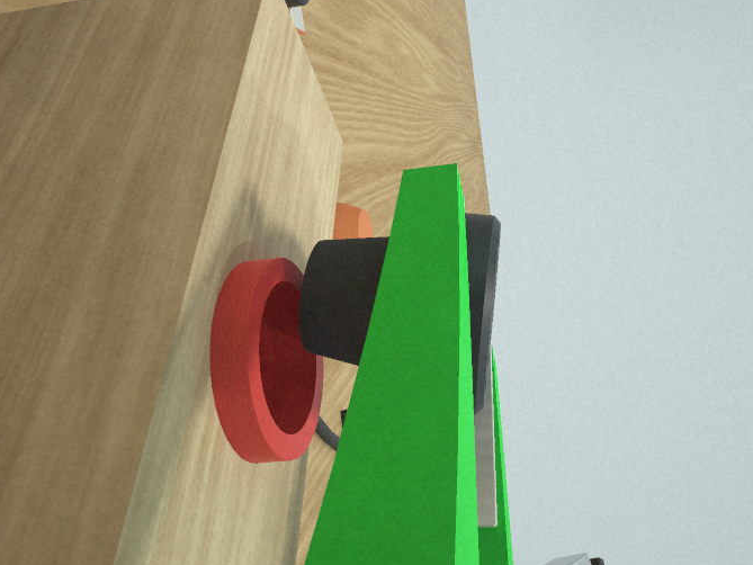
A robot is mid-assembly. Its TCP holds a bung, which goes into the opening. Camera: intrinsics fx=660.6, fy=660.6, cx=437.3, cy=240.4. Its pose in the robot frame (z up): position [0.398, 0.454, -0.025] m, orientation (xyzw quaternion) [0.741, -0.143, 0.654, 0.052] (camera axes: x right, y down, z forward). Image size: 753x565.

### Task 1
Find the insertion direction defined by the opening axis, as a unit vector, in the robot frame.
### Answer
[0.00, 0.00, -1.00]
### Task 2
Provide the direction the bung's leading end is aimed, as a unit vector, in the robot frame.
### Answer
[0.02, 0.20, -0.98]
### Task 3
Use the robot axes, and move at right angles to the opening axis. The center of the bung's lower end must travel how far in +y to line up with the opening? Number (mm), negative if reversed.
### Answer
-4.7
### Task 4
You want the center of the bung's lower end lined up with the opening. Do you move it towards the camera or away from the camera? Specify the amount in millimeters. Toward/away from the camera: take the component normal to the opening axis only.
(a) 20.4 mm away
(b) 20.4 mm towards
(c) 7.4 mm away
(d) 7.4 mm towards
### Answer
d
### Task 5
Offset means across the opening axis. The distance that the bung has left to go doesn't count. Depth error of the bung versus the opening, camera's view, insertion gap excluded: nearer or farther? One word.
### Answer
farther
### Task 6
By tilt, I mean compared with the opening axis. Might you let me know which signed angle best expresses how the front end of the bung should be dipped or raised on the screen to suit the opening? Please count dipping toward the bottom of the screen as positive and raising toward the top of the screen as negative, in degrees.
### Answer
+11°
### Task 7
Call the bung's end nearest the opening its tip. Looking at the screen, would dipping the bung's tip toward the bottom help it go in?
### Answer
Yes
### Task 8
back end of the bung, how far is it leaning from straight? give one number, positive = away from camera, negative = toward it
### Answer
+3°
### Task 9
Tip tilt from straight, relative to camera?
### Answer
3° toward the camera.
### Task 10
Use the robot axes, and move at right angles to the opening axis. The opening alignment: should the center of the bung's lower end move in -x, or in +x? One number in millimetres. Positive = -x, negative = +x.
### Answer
9.9
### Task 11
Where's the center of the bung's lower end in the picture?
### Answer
x=317, y=295
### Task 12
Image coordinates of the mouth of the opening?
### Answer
x=290, y=356
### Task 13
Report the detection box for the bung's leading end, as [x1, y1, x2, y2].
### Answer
[299, 240, 332, 352]
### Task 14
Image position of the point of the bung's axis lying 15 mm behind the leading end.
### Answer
x=418, y=306
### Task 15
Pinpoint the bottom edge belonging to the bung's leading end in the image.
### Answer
x=310, y=352
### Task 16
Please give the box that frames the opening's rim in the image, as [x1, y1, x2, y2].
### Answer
[259, 281, 316, 434]
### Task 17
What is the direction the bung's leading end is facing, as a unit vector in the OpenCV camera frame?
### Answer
[-0.99, -0.09, 0.10]
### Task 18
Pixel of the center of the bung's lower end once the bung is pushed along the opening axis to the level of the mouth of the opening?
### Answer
x=305, y=297
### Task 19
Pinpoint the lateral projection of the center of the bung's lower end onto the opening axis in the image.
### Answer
x=303, y=355
